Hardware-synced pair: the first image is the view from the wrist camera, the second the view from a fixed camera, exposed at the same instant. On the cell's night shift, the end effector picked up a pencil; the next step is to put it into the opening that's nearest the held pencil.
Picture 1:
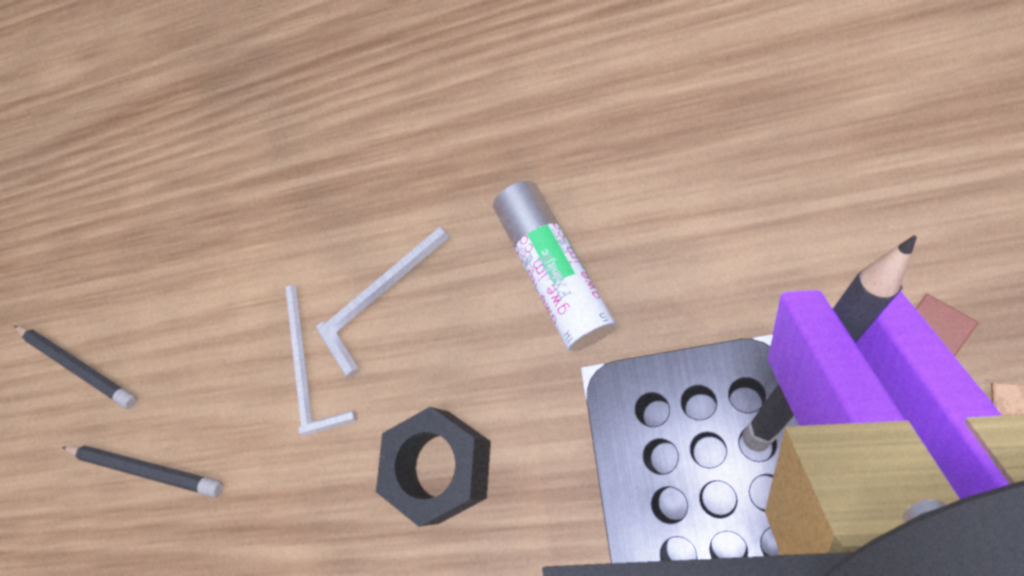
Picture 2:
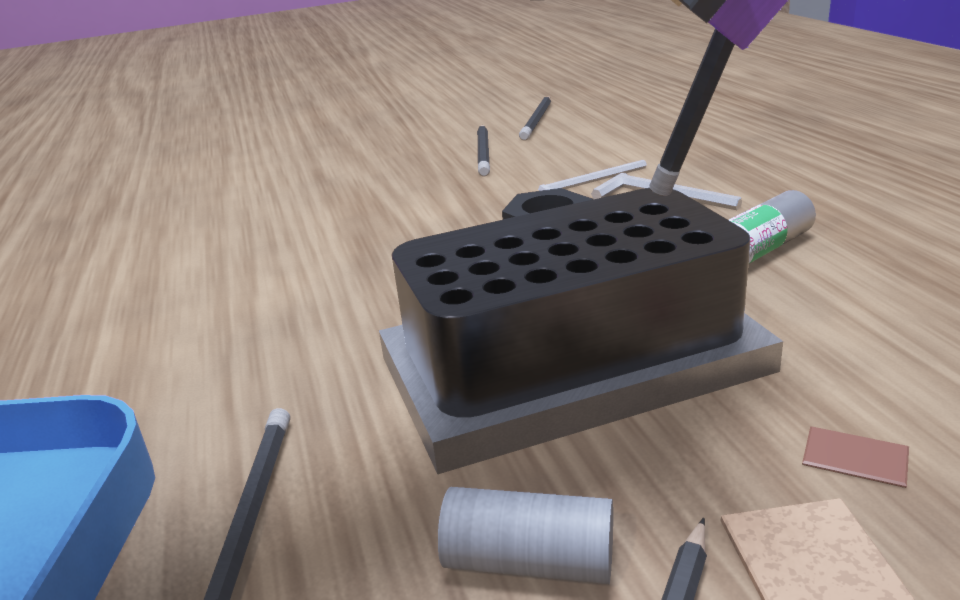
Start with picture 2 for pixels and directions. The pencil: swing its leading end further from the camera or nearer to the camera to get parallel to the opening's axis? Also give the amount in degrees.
Nearer, 7°
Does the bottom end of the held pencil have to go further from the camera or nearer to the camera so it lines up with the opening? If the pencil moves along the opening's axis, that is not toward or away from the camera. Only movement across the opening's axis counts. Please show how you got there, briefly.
Leading end at (659, 191), opening at (659, 246)
Gap along the axis ≈ 18.9 mm
Pushed straight in, it lands at (657, 244)
Its miss has a component of 1.5 px further from the camera
Scale that way ≈ 1.3 px/mm
Offset = 1.5 / 1.3 = 1.2 mm
Answer: Nearer
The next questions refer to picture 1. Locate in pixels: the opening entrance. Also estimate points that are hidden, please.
(757, 443)
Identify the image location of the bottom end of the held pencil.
(755, 439)
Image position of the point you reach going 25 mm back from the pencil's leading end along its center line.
(781, 405)
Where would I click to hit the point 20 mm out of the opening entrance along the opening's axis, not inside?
(760, 439)
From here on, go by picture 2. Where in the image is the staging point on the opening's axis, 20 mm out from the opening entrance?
(661, 189)
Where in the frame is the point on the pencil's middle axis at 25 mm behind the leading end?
(688, 122)
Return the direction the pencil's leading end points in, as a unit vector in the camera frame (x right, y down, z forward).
[-0.22, 0.76, 0.61]
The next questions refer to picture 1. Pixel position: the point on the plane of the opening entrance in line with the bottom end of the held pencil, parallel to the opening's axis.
(753, 443)
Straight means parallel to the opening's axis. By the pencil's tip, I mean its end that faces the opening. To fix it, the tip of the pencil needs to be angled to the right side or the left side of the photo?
It needs to be angled to the right side.
